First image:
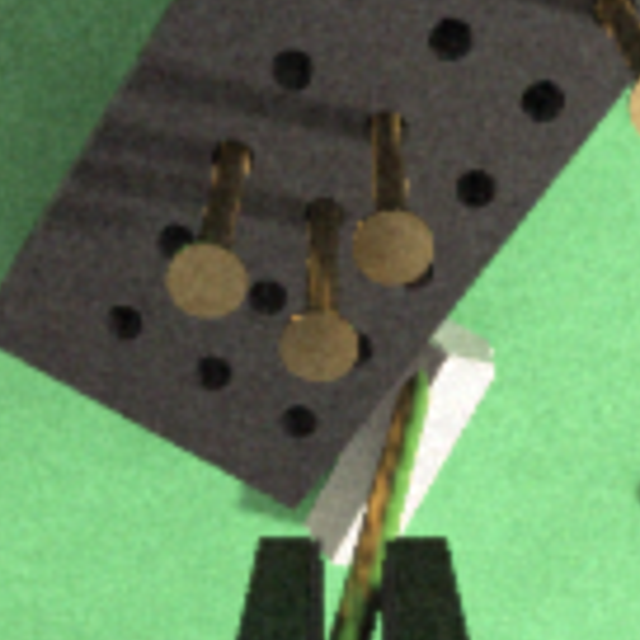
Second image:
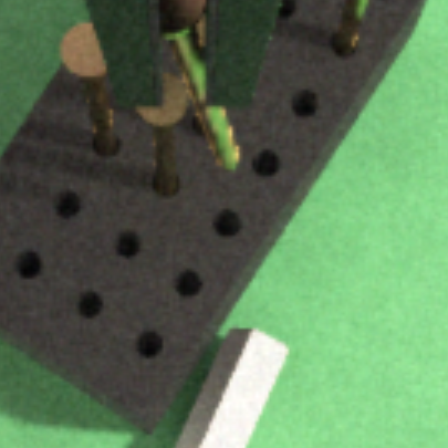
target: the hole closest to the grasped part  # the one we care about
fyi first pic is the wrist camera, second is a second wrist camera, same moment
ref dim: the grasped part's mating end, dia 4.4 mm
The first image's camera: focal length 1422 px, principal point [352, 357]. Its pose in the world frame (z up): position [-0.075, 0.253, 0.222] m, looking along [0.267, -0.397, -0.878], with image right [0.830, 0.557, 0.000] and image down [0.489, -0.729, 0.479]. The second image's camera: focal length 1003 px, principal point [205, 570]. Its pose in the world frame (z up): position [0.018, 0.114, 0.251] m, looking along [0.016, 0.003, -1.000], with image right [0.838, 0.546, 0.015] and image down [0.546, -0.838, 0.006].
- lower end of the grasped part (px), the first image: [420, 371]
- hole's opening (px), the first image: [413, 271]
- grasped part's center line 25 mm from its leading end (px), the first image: [392, 478]
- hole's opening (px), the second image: [226, 223]
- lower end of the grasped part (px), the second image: [231, 169]
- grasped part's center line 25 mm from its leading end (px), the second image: [212, 115]
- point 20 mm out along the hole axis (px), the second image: [230, 190]
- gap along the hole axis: 31 mm
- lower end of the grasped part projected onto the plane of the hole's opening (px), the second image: [226, 223]
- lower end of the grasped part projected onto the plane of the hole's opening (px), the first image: [412, 271]
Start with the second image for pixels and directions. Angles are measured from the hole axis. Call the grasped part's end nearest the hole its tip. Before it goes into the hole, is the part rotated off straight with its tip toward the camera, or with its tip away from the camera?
It's rotated with its tip away from the camera.
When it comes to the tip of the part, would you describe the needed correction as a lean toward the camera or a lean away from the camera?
Toward
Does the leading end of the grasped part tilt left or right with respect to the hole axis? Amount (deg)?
right, 10 degrees
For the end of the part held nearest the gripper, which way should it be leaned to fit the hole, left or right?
right
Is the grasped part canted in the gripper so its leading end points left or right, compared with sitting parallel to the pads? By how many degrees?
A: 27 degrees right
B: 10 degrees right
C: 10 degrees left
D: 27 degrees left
B
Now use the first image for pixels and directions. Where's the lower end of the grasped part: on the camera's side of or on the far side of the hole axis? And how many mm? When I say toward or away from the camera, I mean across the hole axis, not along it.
0 mm
